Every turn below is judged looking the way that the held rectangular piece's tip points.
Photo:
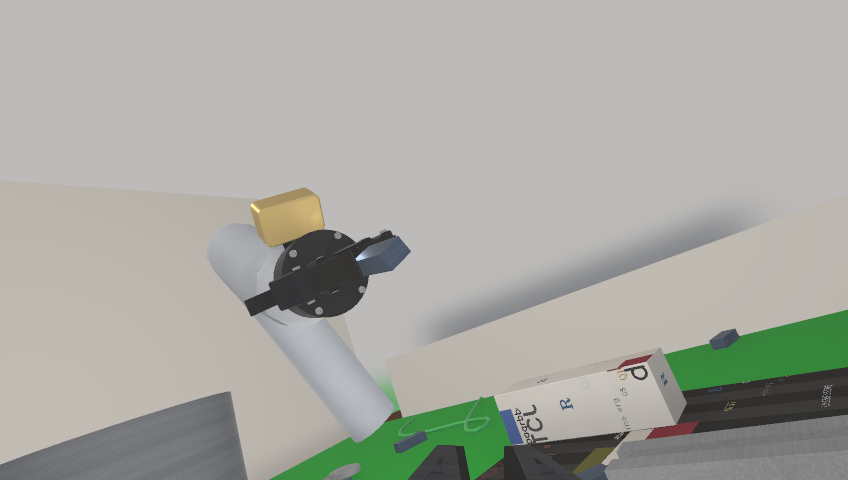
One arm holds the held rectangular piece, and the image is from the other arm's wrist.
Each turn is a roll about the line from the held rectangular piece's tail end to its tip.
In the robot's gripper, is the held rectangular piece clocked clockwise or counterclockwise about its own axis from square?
clockwise
